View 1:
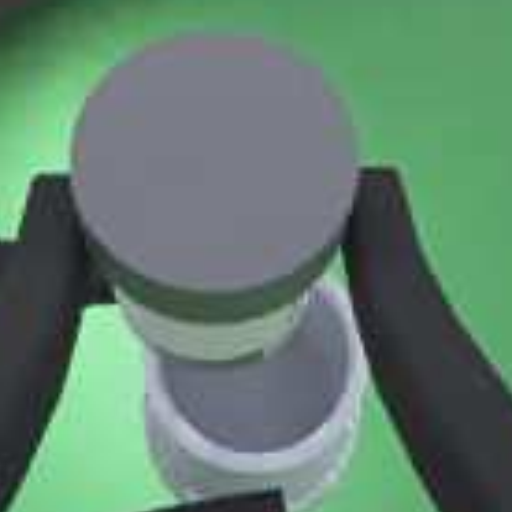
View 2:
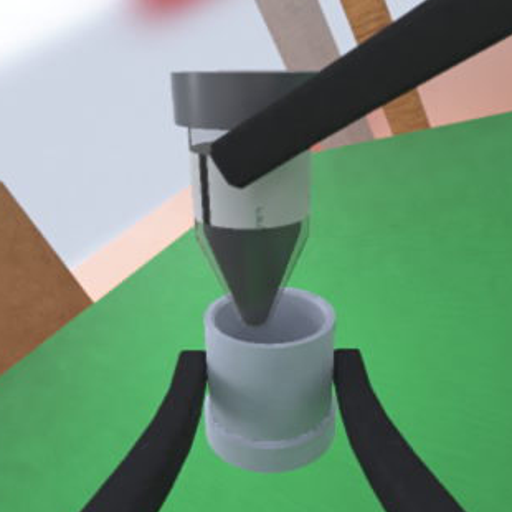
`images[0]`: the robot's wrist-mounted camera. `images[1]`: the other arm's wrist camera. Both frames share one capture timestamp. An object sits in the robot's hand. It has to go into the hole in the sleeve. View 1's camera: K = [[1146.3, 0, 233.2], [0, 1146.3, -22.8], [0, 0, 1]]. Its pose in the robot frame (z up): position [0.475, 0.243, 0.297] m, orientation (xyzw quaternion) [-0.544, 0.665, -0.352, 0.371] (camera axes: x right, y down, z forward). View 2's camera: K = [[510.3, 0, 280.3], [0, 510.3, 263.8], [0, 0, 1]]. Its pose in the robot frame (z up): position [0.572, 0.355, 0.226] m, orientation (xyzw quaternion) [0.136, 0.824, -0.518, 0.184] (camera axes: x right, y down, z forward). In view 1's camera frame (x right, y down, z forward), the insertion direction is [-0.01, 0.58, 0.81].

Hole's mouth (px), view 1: [255, 351]
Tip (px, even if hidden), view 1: [211, 332]
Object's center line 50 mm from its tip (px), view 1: [213, 190]
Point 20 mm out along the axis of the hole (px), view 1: [258, 305]
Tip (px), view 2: [255, 323]
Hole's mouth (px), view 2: [269, 313]
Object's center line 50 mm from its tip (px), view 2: [249, 120]
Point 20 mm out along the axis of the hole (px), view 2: [269, 242]
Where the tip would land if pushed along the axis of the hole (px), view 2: [255, 324]
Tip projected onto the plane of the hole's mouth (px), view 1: [211, 333]
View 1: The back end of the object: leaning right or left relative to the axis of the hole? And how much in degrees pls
Right, 0.5°
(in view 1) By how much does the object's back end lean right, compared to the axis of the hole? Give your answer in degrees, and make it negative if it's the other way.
0.5
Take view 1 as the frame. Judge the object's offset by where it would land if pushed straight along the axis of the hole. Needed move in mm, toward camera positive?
2.5 mm
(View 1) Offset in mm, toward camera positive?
-2.5 mm
